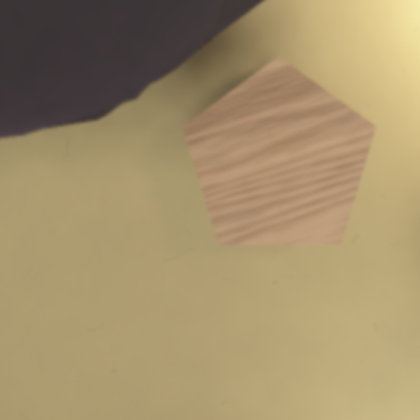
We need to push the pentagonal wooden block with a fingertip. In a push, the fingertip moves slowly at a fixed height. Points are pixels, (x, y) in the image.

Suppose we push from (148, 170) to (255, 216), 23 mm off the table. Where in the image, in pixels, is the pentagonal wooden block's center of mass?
(278, 154)

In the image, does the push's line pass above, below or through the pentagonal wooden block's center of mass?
Below it

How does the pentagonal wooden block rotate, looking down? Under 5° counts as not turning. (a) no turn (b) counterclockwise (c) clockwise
b
